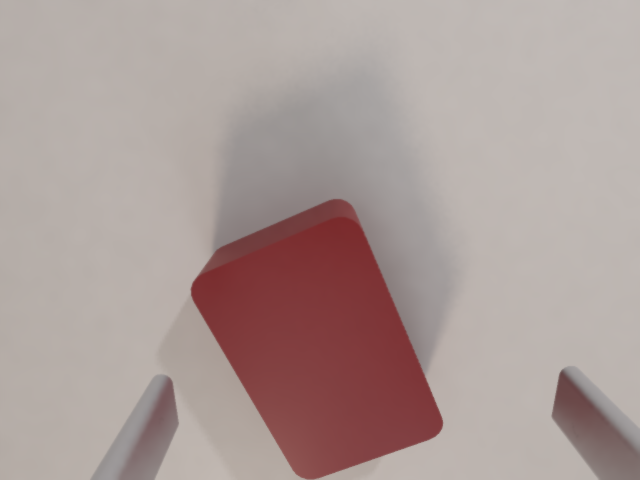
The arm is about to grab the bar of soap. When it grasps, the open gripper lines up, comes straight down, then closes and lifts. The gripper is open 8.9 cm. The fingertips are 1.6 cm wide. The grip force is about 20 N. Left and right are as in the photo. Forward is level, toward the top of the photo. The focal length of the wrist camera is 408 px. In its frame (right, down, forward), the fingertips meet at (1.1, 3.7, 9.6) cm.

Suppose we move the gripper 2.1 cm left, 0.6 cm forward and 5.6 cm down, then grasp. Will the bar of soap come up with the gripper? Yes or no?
Yes

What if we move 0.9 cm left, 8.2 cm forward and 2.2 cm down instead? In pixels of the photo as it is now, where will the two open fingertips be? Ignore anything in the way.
(130, 34) and (522, 27)
